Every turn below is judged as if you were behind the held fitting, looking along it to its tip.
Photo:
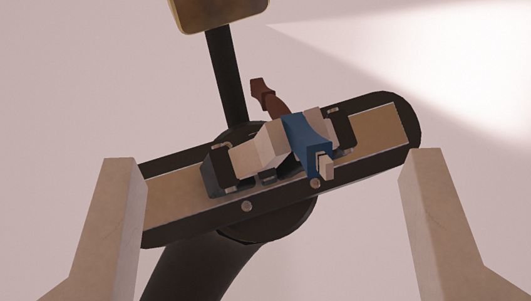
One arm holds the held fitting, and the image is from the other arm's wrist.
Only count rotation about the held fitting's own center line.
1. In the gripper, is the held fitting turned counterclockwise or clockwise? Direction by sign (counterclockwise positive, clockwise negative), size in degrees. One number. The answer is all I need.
7.1
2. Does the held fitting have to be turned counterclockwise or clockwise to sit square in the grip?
clockwise
